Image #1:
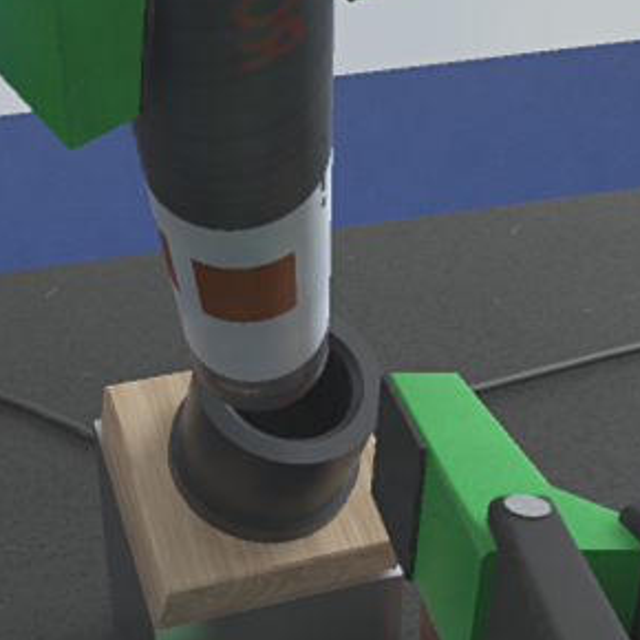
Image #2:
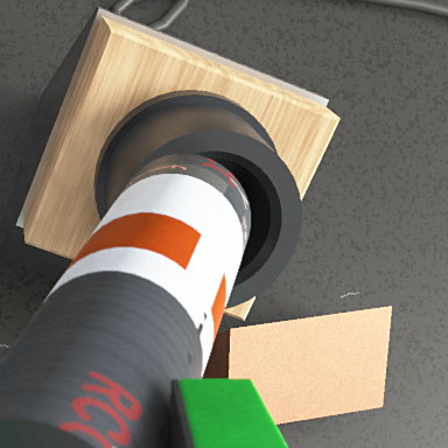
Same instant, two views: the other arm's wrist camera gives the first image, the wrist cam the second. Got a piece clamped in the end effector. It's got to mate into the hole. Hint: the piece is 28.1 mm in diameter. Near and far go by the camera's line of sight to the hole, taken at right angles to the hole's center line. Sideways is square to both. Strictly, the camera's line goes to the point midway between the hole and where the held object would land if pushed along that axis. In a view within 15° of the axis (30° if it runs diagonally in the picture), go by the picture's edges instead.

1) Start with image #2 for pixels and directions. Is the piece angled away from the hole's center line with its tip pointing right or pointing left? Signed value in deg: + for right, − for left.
15

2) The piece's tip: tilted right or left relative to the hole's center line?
right

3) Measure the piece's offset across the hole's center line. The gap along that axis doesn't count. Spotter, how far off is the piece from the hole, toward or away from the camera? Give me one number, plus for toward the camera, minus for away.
+7.9 mm

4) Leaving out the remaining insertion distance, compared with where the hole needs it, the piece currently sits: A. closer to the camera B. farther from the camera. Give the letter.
A
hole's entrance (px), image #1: (289, 378)
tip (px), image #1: (258, 347)
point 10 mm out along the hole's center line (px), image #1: (299, 352)
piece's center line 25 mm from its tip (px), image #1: (252, 294)
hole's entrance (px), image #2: (209, 223)
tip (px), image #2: (184, 219)
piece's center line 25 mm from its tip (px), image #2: (165, 256)
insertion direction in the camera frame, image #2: [-0.04, -0.42, 0.91]
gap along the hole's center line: 12.5 mm
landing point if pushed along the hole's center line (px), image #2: (175, 203)
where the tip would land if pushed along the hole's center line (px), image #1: (248, 379)

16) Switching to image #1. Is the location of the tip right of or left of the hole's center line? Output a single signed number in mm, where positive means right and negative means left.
-8.2

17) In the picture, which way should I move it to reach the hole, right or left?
right
